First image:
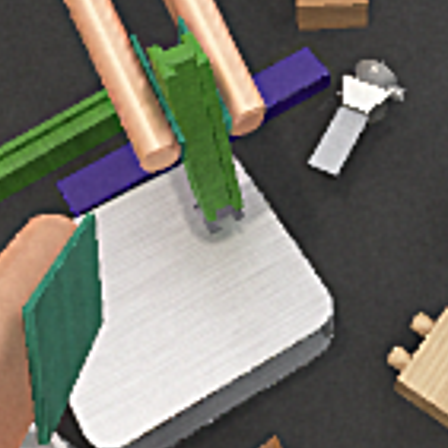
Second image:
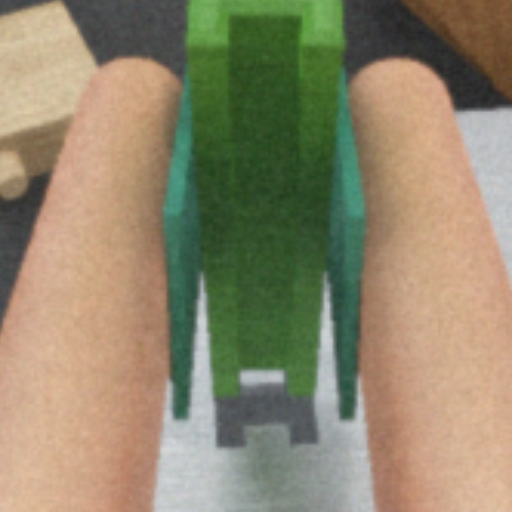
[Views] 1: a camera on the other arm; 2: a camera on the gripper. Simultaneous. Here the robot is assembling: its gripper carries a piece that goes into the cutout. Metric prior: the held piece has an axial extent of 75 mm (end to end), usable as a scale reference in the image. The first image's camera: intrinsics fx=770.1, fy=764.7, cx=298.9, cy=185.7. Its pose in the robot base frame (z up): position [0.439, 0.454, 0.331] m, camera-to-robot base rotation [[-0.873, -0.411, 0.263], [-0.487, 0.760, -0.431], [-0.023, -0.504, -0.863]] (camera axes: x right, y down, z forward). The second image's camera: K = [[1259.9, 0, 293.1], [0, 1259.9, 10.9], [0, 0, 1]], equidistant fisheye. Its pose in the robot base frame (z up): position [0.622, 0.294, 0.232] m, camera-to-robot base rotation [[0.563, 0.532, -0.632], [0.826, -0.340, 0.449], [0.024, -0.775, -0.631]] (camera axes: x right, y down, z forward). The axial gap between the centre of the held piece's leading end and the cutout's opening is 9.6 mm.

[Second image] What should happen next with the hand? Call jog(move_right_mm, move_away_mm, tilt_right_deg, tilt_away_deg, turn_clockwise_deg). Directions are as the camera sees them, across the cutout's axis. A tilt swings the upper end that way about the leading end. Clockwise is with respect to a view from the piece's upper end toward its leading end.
jog(0.1, -2.2, 0, 8, -4)

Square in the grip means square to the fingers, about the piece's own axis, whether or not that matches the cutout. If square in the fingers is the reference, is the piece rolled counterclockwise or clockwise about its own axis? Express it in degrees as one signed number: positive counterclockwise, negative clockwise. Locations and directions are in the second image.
0

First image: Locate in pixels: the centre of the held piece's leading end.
(219, 203)

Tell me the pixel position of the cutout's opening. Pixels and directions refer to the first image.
(219, 211)

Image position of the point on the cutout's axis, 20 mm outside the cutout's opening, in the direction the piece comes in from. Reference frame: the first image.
(213, 184)

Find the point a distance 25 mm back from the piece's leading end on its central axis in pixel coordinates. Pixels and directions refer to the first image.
(207, 160)

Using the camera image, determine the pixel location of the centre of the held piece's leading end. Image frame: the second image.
(264, 354)

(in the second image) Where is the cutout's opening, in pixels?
(264, 403)

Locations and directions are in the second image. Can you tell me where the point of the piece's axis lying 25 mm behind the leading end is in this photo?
(264, 261)

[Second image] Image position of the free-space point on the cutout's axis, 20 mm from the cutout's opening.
(265, 322)

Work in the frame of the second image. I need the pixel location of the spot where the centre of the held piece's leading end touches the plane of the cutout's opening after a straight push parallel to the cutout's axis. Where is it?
(263, 391)

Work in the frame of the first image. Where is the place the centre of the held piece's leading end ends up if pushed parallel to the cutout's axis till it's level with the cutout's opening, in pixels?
(222, 215)

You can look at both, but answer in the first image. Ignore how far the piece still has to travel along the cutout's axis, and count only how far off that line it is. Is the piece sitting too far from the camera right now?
No

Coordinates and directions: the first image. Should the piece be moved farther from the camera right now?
Yes
